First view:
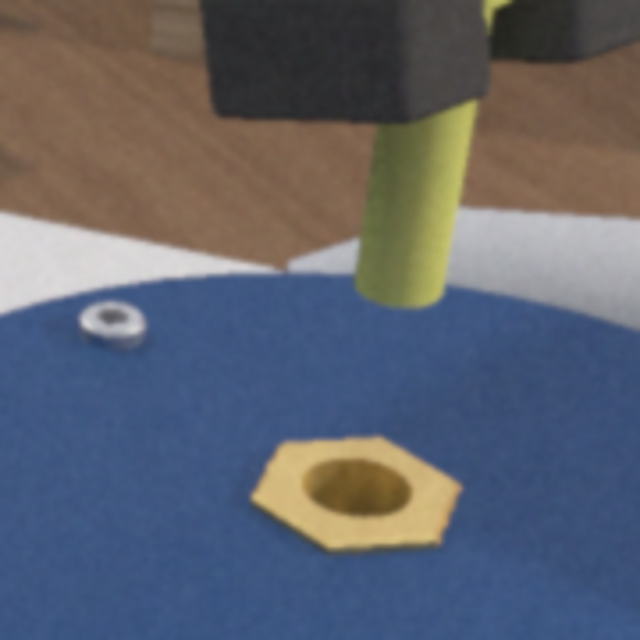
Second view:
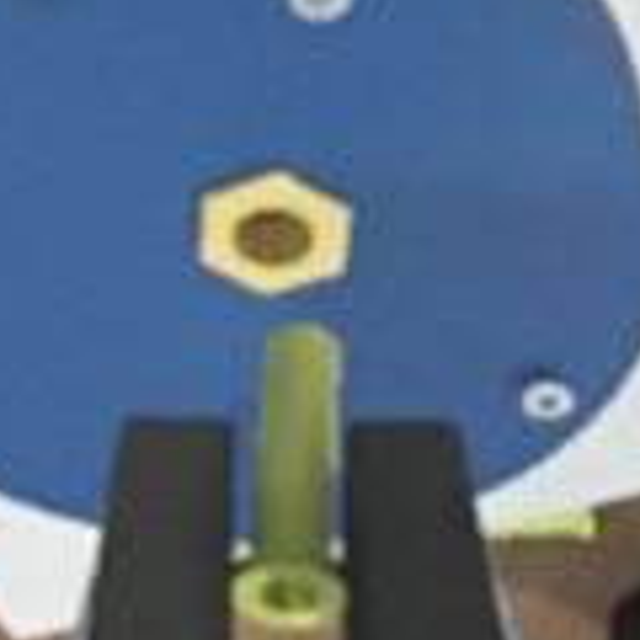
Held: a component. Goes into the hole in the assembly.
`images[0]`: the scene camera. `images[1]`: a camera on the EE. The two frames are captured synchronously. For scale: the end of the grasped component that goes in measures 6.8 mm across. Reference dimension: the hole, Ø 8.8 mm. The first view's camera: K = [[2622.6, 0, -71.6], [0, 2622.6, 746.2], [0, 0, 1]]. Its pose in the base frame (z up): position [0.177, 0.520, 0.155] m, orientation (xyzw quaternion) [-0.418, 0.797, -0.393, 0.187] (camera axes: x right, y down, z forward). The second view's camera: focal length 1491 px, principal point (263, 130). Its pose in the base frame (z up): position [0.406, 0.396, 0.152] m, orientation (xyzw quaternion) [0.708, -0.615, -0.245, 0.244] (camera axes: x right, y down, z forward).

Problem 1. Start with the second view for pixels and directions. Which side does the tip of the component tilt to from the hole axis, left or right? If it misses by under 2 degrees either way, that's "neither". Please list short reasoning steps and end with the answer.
Tip at (301, 348)
20 mm back along its center line: (292, 531)
If it were straight, that would be at (295, 529)
The difference has a component of 2.9 px left
At about 11.93 px/mm, that's 2.9 / 11.93 = 0.2 mm
Its rear end leans asin(0.2 / 20) = 1° that way, so its tip points right
Final answer: neither

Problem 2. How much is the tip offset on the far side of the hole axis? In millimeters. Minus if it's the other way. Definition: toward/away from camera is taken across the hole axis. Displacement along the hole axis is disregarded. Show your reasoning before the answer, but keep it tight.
The second view: tip at (301, 348), hole at (272, 238)
The first view: tip at (398, 285), hole at (356, 487)
Let g be the gap along the axis, d the offset away from the second view's camera, and s the offset to the right in the second view
s ≈ 3.4 mm
In the second view it looks 10.1 mm out along the axis: 0.7 g + 0.71 d - 0.01 s = 10.1
In the first view it looks 15.6 mm out along the axis: 0.85 g - 0.32 d + 0.42 s = 15.6
Solving: g = 16.1 mm, d = -1.6 mm
Final answer: -1.6

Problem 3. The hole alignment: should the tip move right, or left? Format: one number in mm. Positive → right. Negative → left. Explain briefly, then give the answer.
Tip at (301, 348), hole at (272, 238)
Gap along the axis ≈ 16.1 mm
Pushed straight in, it lands at (306, 228)
Its miss has a component of 32.9 px right
Scale that way ≈ 9.75 px/mm
Offset = 32.9 / 9.75 = 3.4 mm
Final answer: -3.4
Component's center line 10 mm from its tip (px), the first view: (417, 166)
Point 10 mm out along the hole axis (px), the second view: (268, 310)
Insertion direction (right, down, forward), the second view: [0.05, -0.65, 0.76]
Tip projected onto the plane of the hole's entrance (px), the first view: (369, 464)

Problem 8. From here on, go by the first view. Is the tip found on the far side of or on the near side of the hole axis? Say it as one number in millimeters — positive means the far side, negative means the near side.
3.7

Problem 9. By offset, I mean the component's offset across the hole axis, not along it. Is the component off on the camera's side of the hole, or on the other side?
the other side
